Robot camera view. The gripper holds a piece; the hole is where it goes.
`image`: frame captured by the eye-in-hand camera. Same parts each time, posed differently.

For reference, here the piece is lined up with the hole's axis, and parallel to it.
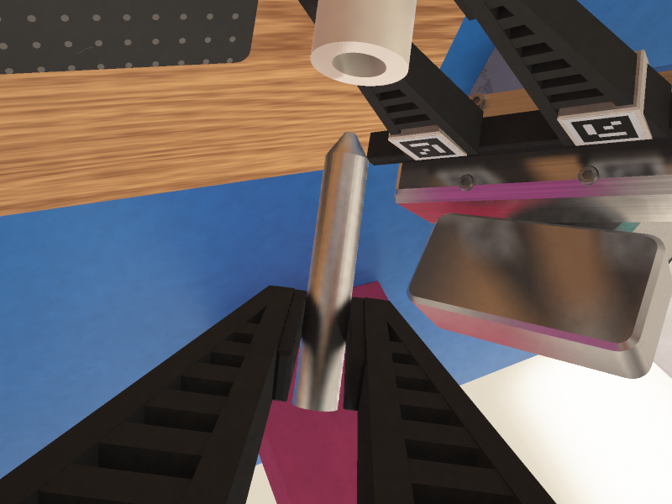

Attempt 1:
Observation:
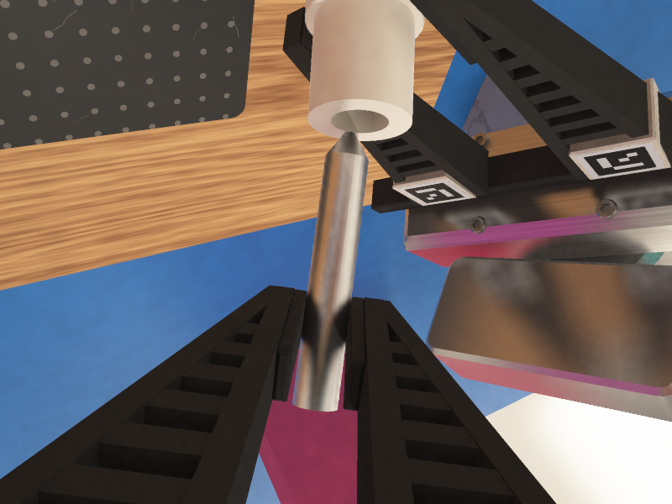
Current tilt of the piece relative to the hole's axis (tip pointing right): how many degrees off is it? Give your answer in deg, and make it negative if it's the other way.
+5
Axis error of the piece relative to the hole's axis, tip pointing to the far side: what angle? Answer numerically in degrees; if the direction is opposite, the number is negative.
-4
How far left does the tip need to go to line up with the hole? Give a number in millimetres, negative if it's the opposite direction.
-1.5
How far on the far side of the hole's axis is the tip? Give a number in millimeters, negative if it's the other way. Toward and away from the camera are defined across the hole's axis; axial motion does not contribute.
+4.1
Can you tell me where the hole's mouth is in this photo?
(359, 122)
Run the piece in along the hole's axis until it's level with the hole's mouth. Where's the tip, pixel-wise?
(350, 131)

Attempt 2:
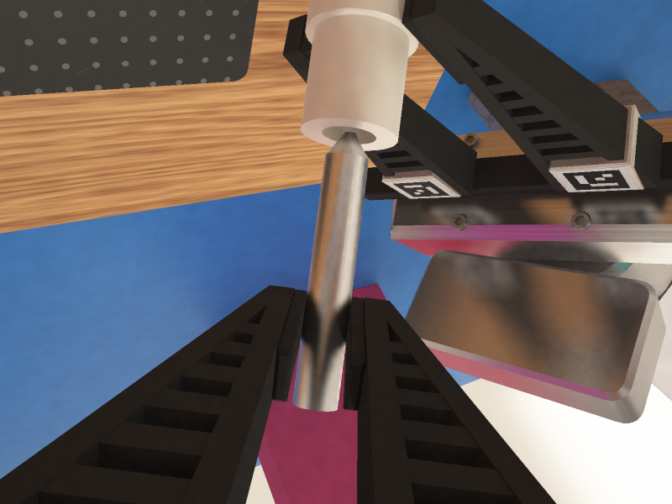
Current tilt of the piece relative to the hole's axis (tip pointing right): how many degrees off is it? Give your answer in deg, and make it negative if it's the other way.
0
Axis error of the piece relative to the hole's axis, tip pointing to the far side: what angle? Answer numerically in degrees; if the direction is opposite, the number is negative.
0
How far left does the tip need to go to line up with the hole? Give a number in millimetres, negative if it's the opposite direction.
+0.1
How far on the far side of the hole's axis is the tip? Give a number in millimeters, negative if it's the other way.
-1.7
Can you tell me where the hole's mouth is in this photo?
(349, 135)
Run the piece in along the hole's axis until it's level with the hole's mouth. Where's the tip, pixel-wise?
(350, 132)

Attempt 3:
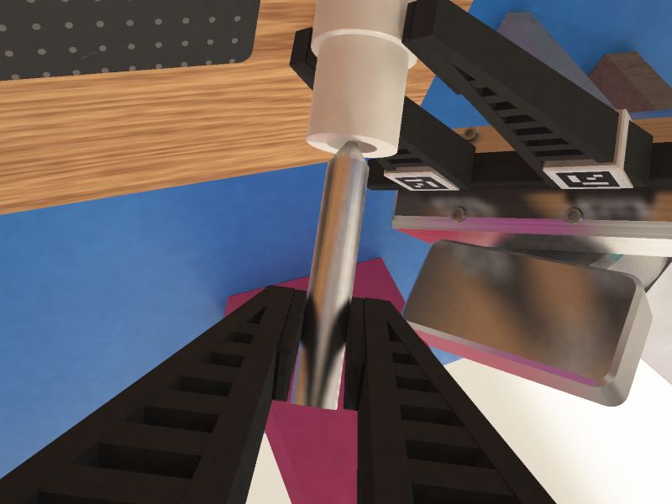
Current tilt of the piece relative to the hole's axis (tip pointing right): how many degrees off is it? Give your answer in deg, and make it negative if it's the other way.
+1
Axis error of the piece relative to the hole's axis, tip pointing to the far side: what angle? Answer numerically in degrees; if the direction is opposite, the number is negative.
+12
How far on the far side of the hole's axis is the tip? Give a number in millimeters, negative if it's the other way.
-3.4
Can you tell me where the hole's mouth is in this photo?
(351, 146)
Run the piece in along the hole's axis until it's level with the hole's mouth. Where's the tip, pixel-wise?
(351, 141)

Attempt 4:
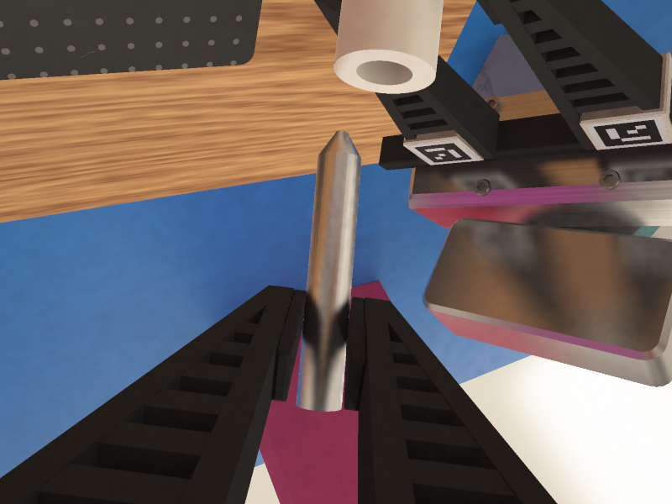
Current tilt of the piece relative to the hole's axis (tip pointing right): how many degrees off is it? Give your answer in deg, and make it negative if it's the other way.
-2
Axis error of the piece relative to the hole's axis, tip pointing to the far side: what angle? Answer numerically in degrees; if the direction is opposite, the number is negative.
0
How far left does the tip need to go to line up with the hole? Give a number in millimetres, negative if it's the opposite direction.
-5.8
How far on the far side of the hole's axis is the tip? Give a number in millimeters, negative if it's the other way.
+2.4
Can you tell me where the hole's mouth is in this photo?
(384, 73)
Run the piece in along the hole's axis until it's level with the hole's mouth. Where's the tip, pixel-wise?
(348, 75)

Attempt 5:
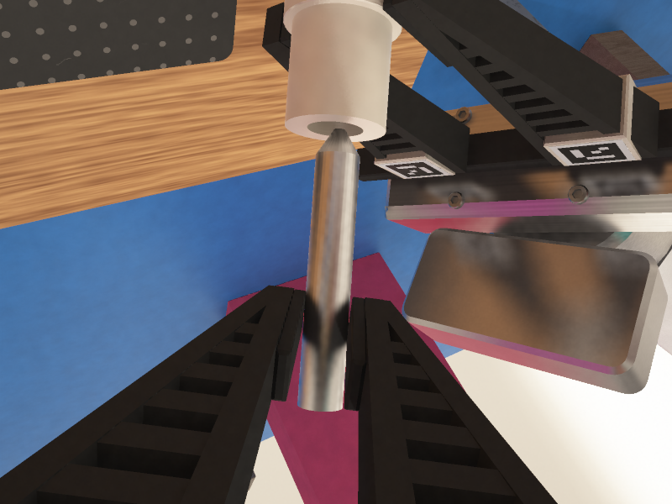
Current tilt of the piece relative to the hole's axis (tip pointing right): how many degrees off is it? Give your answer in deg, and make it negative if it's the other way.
0
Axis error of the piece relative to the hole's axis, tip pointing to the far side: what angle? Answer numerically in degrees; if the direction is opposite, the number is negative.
0
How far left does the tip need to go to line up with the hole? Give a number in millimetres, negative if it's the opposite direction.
+0.8
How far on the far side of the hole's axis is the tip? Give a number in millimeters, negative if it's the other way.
-0.4
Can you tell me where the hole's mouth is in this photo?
(335, 129)
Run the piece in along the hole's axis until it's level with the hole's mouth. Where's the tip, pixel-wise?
(339, 129)

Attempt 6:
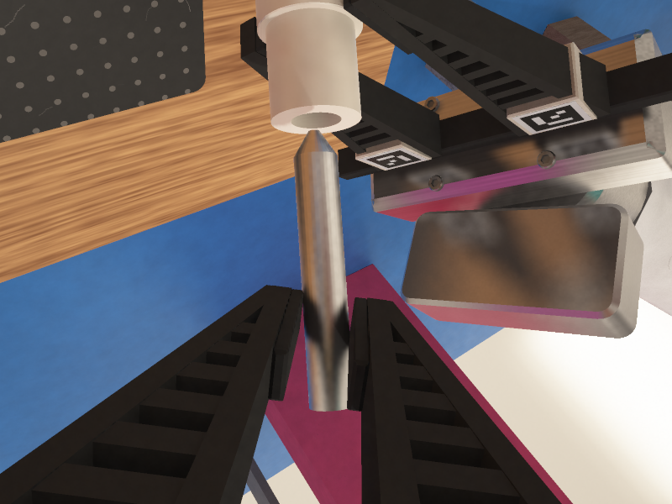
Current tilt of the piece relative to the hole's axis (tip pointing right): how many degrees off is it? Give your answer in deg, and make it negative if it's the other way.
0
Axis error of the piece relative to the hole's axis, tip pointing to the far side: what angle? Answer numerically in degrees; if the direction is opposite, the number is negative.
0
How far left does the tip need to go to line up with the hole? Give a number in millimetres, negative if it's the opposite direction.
-0.5
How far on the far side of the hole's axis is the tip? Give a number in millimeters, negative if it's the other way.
-9.6
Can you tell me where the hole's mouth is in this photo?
(316, 120)
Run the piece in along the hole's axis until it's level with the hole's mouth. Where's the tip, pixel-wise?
(312, 103)

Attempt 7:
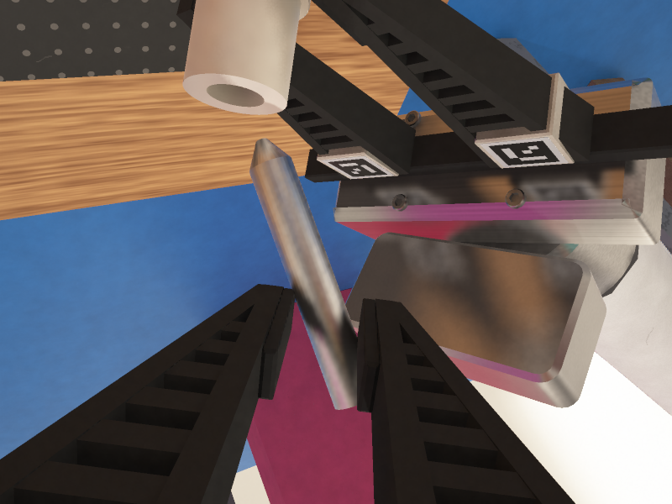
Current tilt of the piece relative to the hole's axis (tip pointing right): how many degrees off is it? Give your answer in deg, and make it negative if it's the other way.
-27
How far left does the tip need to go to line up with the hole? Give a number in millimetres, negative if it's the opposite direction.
+5.1
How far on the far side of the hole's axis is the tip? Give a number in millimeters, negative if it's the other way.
+1.1
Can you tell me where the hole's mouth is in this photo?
(235, 96)
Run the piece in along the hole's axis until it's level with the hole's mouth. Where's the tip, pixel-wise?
(266, 104)
